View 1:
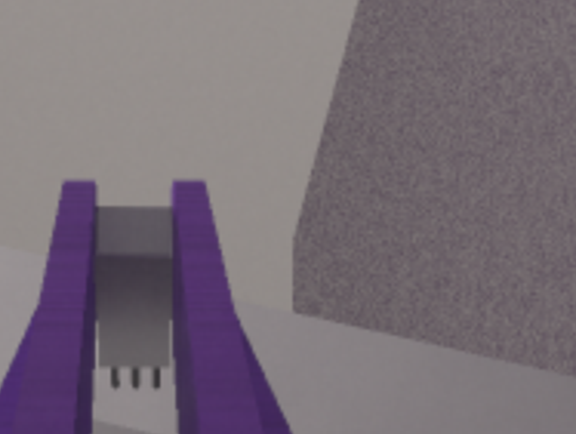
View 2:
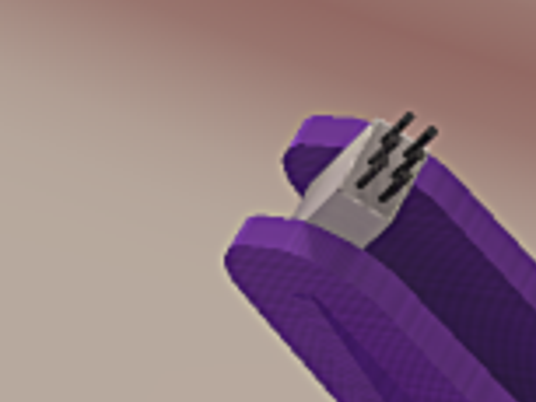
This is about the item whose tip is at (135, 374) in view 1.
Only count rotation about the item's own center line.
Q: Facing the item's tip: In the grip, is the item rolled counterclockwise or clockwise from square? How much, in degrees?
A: Counterclockwise, 1°
